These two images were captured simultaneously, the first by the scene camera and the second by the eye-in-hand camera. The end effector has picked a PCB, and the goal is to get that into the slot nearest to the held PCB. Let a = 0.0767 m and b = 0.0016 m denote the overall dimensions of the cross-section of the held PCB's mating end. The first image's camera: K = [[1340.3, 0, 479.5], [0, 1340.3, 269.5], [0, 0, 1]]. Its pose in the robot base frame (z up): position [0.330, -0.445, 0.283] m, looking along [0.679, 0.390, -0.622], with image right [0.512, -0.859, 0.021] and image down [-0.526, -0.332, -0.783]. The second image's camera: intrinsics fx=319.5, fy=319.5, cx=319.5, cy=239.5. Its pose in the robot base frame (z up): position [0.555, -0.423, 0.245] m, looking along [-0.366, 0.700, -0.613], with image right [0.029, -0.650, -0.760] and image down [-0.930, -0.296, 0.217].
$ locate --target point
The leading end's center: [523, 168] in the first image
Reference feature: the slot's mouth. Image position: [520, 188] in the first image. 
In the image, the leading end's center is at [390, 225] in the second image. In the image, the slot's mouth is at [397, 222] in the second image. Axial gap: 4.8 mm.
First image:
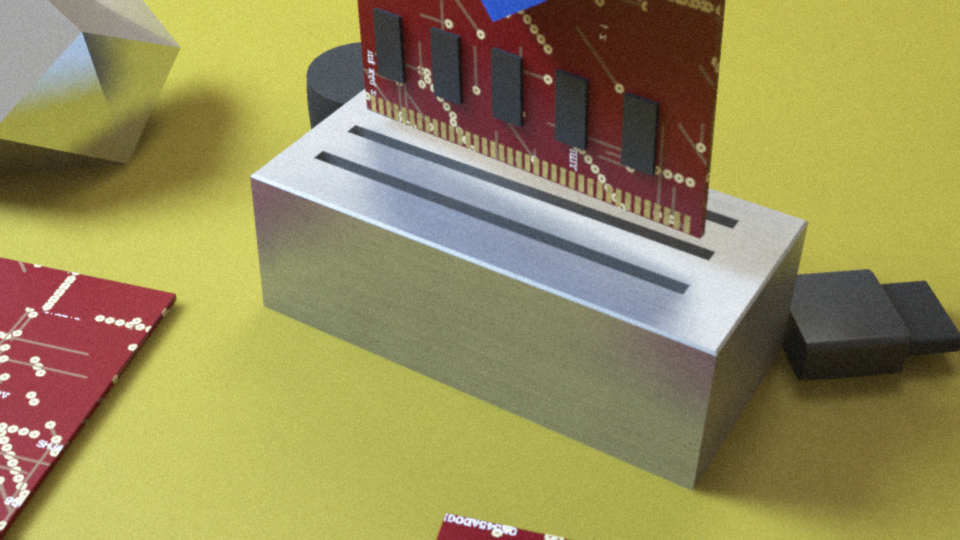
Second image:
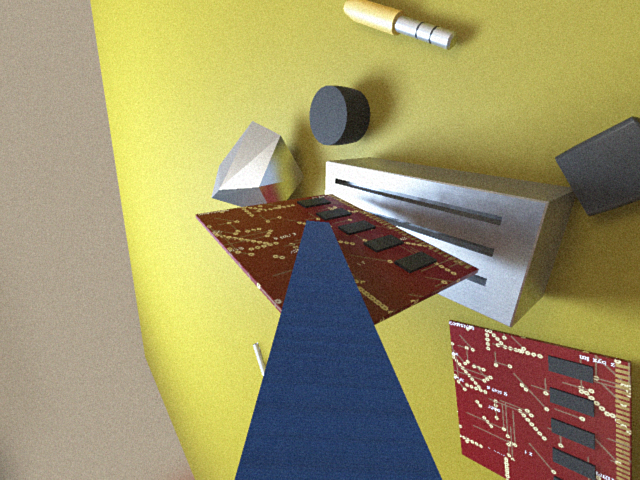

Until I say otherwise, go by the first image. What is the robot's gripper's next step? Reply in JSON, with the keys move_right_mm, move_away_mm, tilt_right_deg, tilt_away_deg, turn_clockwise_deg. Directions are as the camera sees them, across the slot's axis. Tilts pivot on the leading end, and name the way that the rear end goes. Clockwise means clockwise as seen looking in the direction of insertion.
{"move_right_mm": -0.2, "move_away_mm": 0.2, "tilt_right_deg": 3, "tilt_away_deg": -1, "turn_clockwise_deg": -7}
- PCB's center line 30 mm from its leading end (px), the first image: [521, 22]
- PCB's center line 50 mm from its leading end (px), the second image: [285, 252]
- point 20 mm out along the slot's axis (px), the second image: [365, 232]
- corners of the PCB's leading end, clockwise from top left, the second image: [334, 194], [474, 266], [473, 270], [334, 197]
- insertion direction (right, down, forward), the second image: [0.76, -0.22, 0.61]
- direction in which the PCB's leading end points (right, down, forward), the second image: [0.80, -0.20, 0.57]
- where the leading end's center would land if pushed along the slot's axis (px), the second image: [397, 223]
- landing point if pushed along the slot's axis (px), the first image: [522, 189]
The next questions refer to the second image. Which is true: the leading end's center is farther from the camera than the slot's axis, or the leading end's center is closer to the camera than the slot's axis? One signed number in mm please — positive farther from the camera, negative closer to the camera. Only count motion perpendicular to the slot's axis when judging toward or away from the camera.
-0.2
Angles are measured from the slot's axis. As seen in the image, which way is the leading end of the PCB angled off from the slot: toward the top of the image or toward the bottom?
bottom
